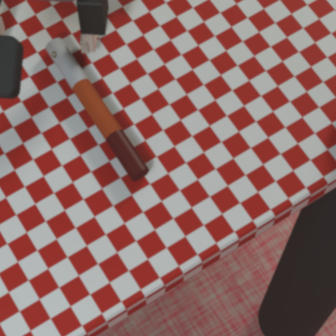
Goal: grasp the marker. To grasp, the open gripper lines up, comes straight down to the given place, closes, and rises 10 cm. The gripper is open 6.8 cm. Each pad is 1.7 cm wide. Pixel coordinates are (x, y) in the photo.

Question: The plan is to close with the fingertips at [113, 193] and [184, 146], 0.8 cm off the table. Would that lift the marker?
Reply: Yes
